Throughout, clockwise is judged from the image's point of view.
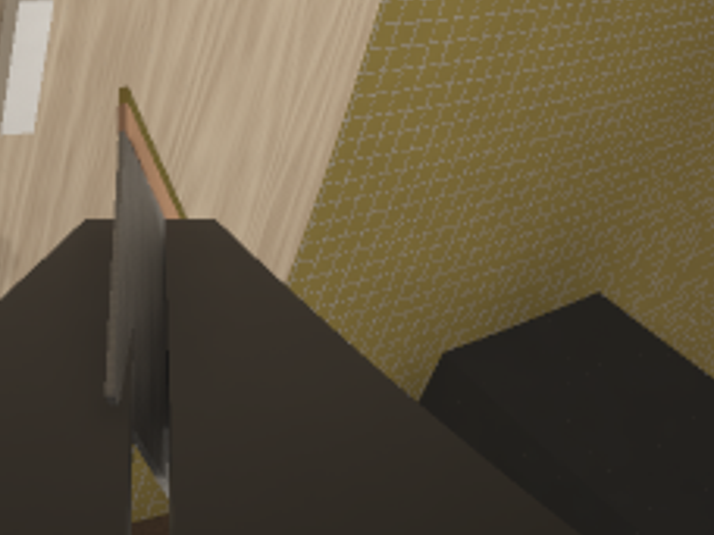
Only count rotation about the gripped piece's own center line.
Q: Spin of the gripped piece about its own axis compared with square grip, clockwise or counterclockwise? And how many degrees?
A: 20 deg counterclockwise
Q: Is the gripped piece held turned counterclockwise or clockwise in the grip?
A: Counterclockwise
